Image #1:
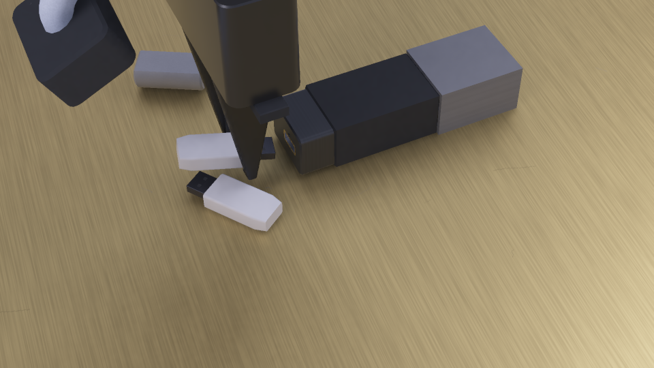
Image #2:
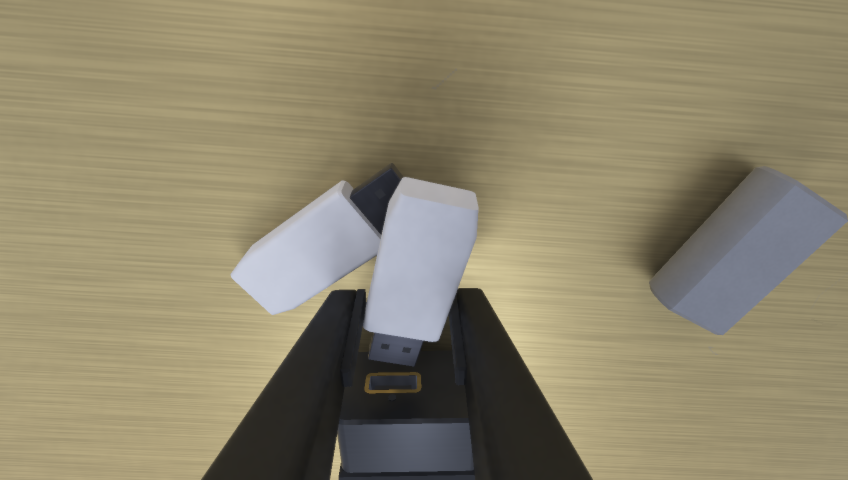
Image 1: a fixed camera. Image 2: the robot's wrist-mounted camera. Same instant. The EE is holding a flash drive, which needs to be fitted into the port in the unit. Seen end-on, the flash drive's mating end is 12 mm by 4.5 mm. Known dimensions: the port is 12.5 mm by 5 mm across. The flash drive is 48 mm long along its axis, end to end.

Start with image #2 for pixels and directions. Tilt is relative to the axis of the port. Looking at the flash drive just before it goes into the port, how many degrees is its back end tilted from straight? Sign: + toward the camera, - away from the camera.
+8°

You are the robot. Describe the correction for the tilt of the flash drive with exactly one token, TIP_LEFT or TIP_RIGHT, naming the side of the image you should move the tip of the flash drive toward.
TIP_RIGHT

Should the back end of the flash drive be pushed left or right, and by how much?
Left, 13°
